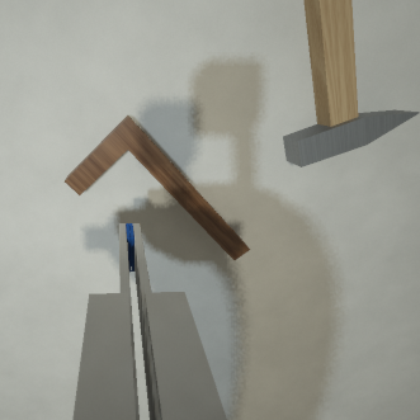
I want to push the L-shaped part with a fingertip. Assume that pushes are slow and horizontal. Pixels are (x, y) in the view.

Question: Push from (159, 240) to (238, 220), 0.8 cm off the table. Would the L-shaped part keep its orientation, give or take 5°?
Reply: No

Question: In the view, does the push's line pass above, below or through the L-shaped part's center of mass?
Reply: Below it

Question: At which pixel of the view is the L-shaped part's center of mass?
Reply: (162, 185)

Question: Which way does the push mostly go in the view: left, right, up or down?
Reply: right
